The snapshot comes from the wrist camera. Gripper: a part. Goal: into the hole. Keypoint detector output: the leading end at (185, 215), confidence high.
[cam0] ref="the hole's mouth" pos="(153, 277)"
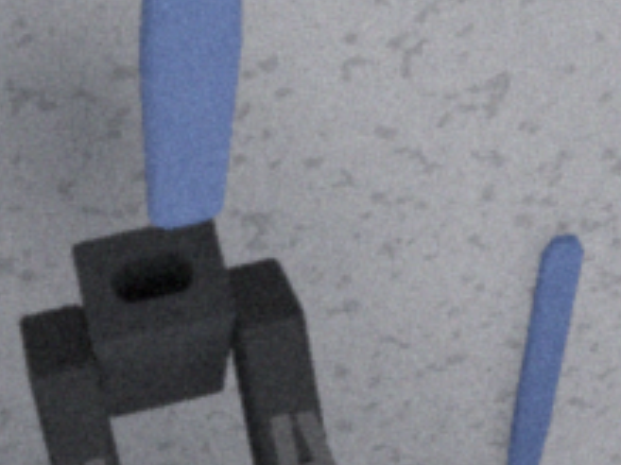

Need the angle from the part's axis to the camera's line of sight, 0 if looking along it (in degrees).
14 degrees
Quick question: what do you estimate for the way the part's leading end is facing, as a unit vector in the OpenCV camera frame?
[0.00, 0.21, 0.98]
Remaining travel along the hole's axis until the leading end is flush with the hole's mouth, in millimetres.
Unclear when looking along the axis: roughly 3 to 26 mm. A look from the side would settle it.
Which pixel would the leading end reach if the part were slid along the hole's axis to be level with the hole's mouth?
(184, 258)
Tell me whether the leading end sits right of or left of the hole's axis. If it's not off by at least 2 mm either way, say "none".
right
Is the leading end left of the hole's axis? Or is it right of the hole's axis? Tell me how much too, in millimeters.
right, 4 mm
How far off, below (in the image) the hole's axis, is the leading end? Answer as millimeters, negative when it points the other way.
-2
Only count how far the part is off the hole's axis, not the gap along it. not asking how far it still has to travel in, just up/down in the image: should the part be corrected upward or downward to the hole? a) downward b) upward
a
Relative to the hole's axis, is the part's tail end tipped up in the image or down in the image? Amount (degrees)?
down, 2 degrees
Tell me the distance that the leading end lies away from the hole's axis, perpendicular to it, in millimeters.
4 mm
